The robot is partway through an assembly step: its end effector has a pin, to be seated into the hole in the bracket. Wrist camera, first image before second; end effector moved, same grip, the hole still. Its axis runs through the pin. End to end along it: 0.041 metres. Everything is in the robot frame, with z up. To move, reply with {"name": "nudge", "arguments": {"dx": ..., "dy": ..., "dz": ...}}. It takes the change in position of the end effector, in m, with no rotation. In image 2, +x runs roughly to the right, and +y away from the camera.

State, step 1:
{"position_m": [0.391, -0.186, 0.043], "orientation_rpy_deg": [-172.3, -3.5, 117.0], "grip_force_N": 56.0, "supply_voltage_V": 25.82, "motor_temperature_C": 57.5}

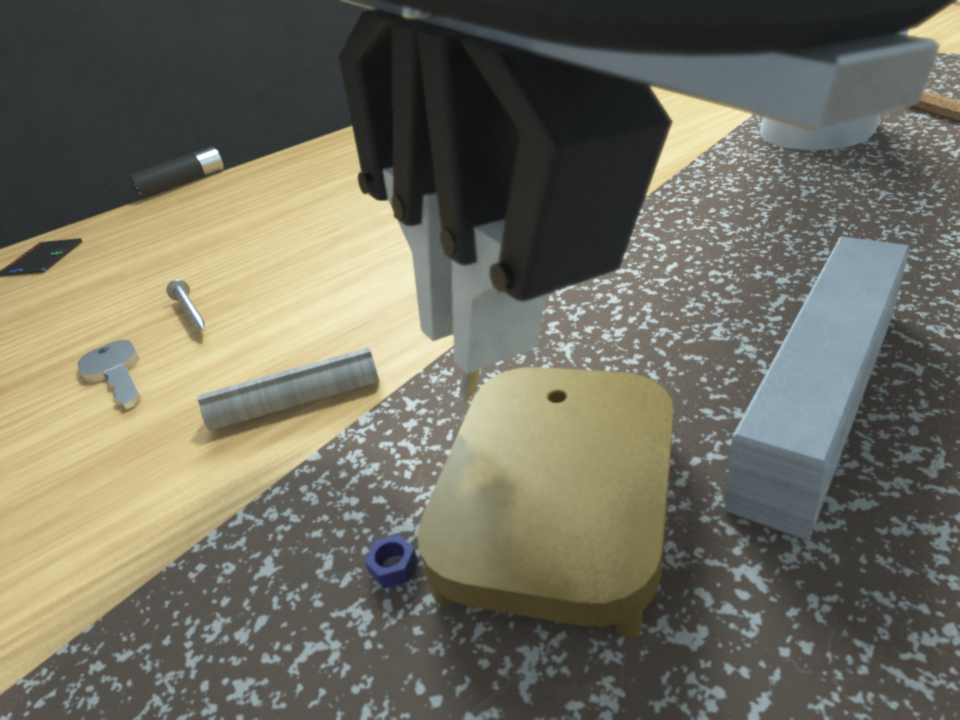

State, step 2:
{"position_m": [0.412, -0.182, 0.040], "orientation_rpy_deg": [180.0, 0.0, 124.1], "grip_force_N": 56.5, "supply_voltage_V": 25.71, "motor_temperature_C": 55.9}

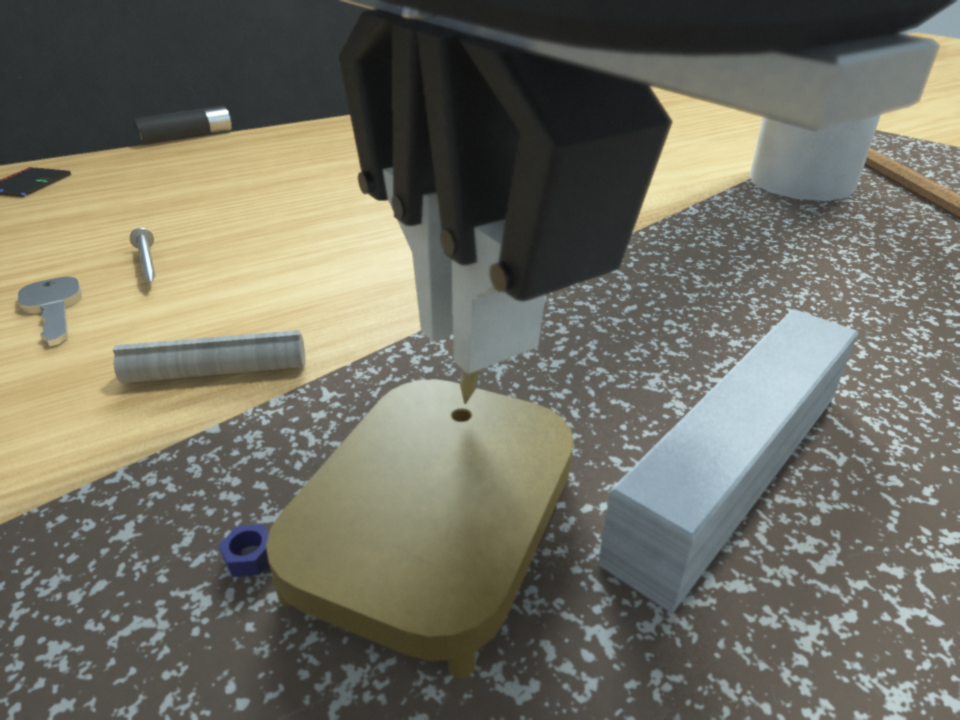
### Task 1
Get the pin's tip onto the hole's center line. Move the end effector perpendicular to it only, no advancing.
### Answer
{"name": "nudge", "arguments": {"dx": -0.001, "dy": 0.000, "dz": 0.000}}
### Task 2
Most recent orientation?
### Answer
[180.0, 0.0, 124.1]
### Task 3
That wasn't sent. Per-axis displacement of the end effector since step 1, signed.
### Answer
[0.021, 0.004, -0.003]
